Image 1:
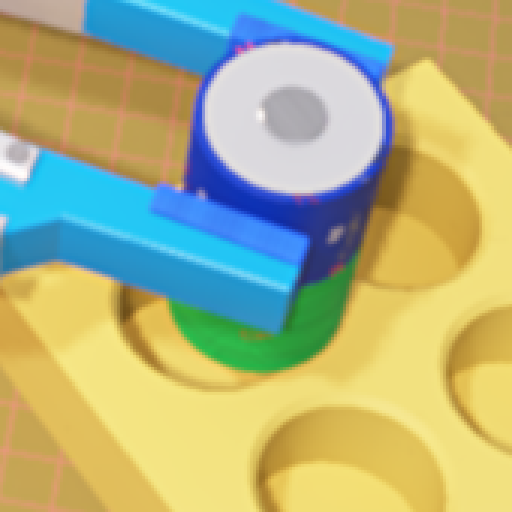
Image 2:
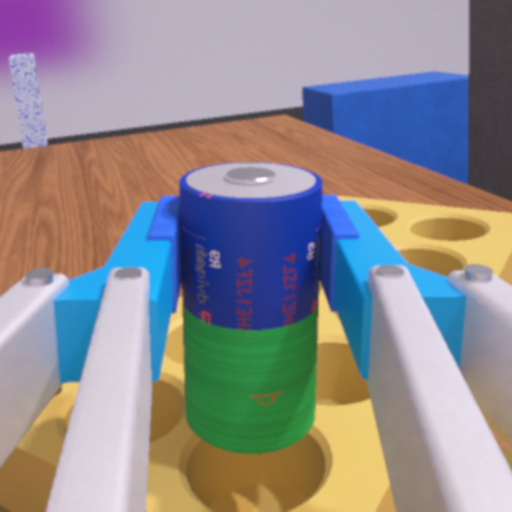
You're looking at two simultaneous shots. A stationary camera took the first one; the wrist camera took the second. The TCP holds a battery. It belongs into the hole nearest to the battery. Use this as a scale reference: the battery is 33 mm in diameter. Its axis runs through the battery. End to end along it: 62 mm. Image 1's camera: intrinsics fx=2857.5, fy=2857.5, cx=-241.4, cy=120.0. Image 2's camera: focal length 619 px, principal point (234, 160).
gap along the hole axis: 7.8 mm
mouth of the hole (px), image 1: (210, 306)
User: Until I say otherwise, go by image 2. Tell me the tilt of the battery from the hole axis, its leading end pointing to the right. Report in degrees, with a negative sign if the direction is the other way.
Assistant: -4
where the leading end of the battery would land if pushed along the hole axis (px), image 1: (249, 319)
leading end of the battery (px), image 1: (254, 296)
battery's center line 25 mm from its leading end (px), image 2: (250, 320)
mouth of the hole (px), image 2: (255, 456)
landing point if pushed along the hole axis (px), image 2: (252, 436)
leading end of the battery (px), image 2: (250, 410)
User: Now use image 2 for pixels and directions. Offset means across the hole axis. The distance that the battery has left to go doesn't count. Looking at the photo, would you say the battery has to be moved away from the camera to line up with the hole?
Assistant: No
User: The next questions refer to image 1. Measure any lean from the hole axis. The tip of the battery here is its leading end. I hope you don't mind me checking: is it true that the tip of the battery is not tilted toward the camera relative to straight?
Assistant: Yes
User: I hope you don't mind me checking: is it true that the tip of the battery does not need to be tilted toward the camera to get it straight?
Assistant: No
